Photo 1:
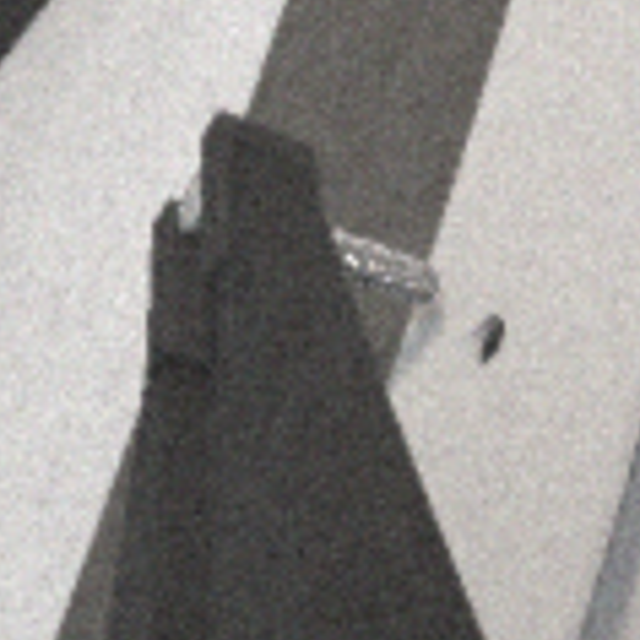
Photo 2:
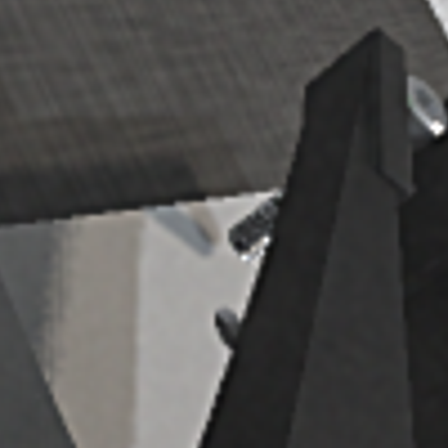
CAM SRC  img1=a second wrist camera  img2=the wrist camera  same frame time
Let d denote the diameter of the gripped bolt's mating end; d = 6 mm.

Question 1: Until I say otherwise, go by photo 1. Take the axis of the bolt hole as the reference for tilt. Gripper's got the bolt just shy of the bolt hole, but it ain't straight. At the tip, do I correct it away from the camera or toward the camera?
Away

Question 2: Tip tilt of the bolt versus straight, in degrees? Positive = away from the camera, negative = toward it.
-4.9°

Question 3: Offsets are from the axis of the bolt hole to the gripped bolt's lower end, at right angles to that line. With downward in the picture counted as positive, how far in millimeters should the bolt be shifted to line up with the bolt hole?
+2.7 mm

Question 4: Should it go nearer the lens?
Yes

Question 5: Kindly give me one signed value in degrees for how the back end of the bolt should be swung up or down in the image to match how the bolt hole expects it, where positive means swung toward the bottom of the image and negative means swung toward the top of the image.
-7.5°

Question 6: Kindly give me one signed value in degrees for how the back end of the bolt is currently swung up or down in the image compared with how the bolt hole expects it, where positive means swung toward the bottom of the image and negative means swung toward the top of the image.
+7.5°

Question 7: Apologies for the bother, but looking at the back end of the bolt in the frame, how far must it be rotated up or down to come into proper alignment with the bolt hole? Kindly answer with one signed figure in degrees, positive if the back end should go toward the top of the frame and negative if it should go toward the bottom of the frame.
+7.5°
